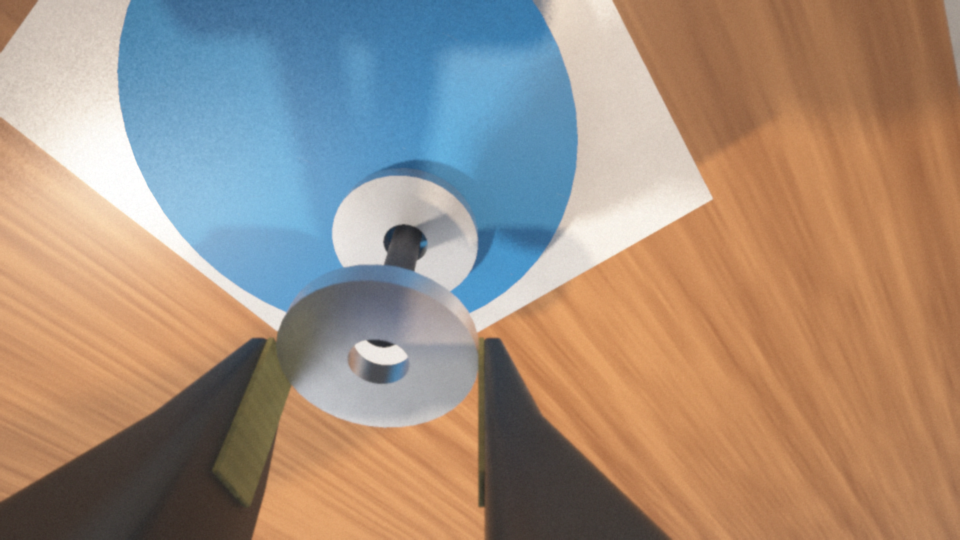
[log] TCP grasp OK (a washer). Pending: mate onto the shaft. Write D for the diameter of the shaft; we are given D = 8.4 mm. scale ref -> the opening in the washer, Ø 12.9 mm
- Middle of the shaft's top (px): [381, 333]
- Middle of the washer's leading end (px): [383, 343]
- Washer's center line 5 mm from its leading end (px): [379, 359]
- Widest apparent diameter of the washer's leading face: 193 px
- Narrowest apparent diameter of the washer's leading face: 141 px
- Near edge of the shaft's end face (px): [385, 319]
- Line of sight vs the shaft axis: 42.6°
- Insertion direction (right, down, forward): [0.00, -0.55, 0.83]
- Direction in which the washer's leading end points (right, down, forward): [0.00, -0.55, 0.83]
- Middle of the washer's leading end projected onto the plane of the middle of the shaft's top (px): [384, 339]
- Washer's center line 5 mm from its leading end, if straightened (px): [379, 359]

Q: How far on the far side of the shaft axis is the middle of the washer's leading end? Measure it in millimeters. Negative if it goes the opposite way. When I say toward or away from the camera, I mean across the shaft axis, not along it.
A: 2

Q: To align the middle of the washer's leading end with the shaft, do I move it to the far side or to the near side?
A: Near side

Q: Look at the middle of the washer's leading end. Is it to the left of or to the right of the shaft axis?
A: Right

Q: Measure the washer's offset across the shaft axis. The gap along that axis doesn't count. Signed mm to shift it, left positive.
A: 1 mm
